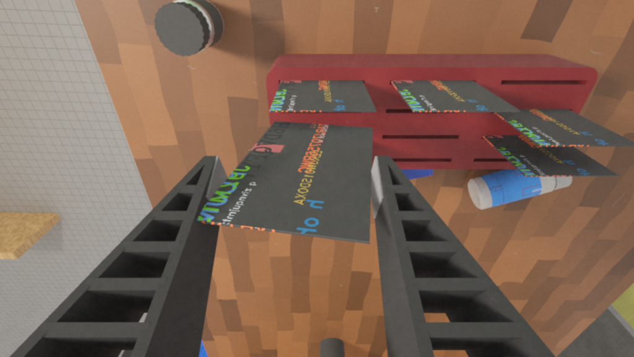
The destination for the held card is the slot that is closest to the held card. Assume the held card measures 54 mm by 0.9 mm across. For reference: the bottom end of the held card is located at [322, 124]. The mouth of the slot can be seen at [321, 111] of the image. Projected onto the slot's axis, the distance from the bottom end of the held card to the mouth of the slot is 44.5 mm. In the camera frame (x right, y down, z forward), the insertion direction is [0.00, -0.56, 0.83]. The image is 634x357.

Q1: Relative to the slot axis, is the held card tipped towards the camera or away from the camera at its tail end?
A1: towards
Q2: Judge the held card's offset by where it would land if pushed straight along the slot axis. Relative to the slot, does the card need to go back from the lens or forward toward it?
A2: Back from the lens, 9.2 mm.
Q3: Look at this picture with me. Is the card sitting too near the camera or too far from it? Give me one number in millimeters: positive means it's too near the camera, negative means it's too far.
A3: +9.2 mm
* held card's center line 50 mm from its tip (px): [303, 170]
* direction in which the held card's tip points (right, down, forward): [0.17, -0.52, 0.83]
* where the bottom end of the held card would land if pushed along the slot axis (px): [321, 98]
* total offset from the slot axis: 9.2 mm
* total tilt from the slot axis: 10 degrees
